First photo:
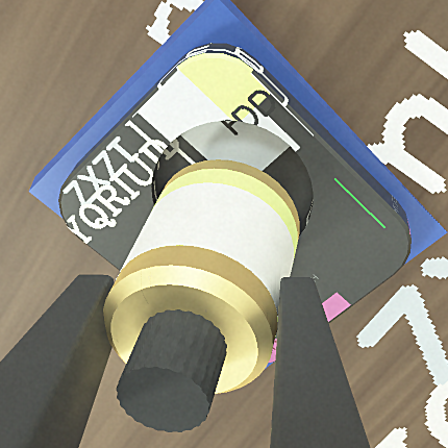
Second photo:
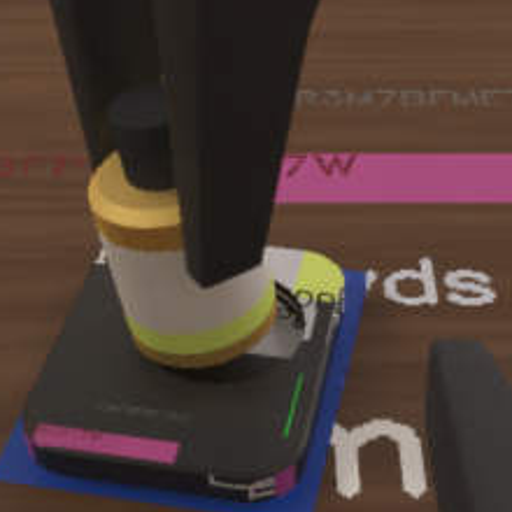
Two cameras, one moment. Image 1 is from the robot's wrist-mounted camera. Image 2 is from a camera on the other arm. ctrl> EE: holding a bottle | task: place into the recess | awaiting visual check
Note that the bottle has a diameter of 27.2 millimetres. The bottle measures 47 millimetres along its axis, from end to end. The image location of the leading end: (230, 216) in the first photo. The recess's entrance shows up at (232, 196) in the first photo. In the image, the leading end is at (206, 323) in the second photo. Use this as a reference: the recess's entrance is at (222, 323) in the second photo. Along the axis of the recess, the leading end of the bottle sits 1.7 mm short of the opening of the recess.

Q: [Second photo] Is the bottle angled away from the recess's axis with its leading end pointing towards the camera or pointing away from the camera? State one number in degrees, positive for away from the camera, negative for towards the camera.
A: -2.3

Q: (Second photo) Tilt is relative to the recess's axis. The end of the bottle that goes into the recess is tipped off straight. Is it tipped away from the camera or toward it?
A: toward

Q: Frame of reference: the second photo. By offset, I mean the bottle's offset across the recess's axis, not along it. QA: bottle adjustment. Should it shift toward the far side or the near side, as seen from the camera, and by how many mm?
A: Far side, 1.4 mm

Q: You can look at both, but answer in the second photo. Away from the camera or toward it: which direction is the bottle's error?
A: Toward the camera.

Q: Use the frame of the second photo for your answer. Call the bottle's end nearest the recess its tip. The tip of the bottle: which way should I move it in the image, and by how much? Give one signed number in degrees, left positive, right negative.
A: 7.5°

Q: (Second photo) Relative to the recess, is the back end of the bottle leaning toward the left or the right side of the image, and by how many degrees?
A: Toward the left side, 7.5 degrees
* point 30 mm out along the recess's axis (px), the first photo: (211, 283)
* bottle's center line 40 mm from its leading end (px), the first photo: (176, 364)
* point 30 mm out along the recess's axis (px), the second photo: (213, 196)
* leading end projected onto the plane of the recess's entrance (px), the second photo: (207, 330)
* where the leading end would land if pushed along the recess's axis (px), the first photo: (231, 212)
